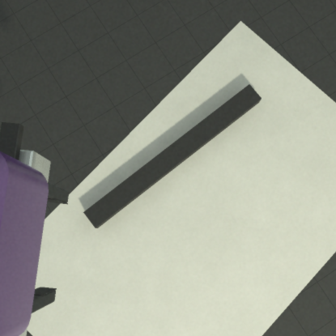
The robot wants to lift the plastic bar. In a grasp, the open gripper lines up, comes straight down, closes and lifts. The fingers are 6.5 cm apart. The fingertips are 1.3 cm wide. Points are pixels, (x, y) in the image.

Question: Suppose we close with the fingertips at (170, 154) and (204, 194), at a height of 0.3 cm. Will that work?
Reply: No.
